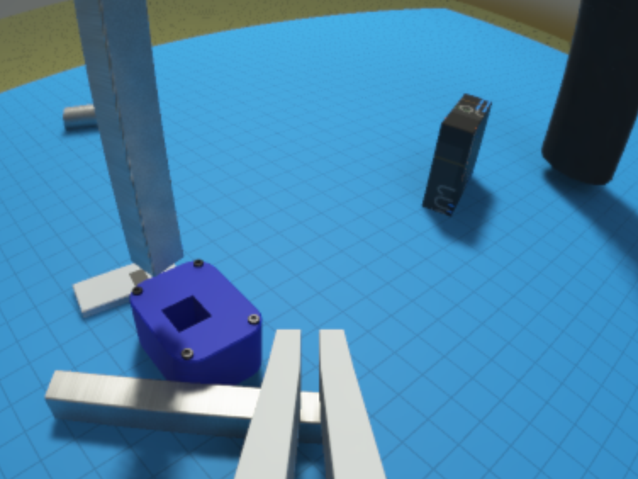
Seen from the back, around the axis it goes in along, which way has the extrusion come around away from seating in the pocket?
Counterclockwise
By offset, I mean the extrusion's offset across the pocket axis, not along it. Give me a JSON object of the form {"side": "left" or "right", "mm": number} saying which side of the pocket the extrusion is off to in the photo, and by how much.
{"side": "left", "mm": 8}
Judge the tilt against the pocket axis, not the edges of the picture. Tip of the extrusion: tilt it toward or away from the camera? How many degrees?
Toward, 2°
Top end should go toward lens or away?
away
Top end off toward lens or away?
toward
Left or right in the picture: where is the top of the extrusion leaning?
Left
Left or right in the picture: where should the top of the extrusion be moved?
Right
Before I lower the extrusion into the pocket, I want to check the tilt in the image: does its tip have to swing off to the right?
No
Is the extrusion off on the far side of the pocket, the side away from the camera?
Yes
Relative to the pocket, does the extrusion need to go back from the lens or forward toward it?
Forward toward the lens, 3 mm.
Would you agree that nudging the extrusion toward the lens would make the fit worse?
No
